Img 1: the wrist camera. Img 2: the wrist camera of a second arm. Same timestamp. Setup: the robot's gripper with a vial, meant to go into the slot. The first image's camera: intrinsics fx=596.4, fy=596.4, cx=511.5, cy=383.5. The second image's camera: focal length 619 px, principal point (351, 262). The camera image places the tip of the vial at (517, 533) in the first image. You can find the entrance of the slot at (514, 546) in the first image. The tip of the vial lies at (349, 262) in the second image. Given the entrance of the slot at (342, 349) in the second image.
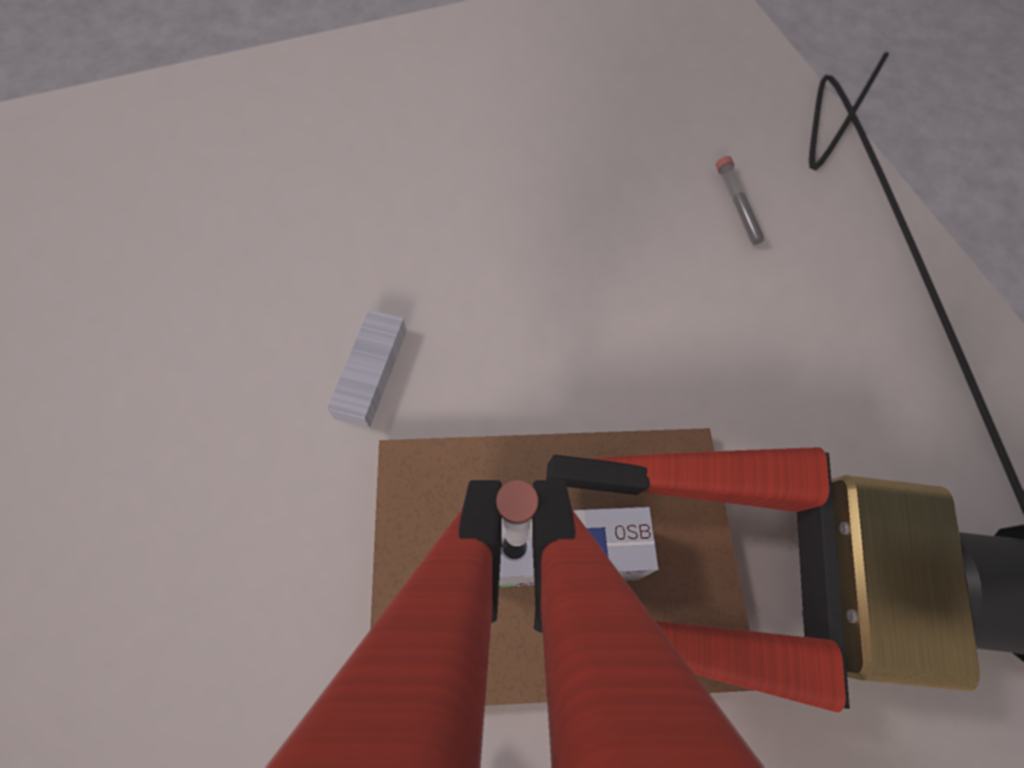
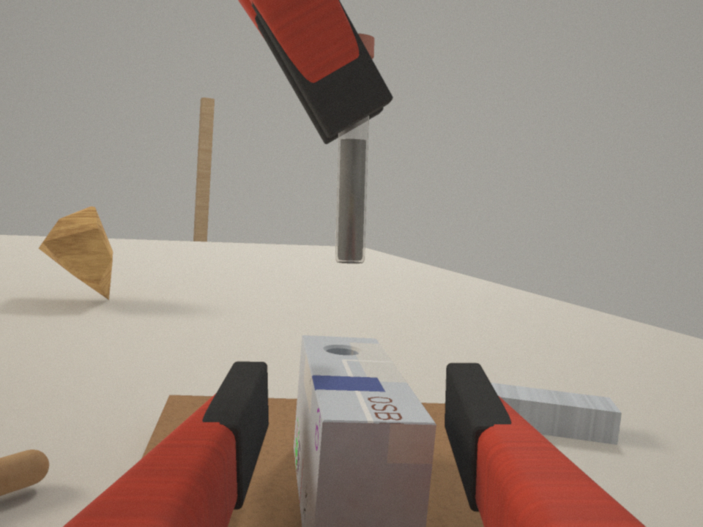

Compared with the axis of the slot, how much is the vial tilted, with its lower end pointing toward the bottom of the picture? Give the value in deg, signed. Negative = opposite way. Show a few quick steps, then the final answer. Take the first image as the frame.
Lower end at (517, 533)
50 mm back along its center line: (517, 510)
If it were straight, that would be at (522, 501)
The difference has a component of 9.0 px toward the bottom of the picture
At about 3.48 px/mm, that's 9.0 / 3.48 = 2.6 mm
Its upper end leans asin(2.6 / 50) = 3° that way, so its lower end points toward the top of the picture
So: -3
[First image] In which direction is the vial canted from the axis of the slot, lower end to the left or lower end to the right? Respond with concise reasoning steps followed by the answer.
Lower end at (517, 533)
50 mm back along its center line: (517, 510)
If it were straight, that would be at (522, 501)
The difference has a component of 5.8 px to the left
At about 3.49 px/mm, that's 5.8 / 3.49 = 1.7 mm
Its upper end leans asin(1.7 / 50) = 2° that way, so its lower end points to the right
So: Right
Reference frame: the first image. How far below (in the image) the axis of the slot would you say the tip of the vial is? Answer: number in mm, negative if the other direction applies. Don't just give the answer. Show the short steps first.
Lower end at (517, 533), slot at (514, 546)
Gap along the axis ≈ 27.0 mm
Pushed straight in, it lands at (514, 546)
Its miss has a component of 0.1 px toward the top of the picture
Scale that way ≈ 2.53 px/mm
Offset = 0.1 / 2.53 = 0.0 mm
So: 0.0
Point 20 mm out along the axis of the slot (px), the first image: (516, 537)
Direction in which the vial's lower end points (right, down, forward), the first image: [0.01, 0.37, 0.93]
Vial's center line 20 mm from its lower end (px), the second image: (351, 195)
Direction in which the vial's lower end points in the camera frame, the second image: [-0.03, 1.00, 0.09]
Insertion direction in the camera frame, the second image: [-0.08, 0.99, 0.12]
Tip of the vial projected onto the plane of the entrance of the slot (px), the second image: (342, 349)
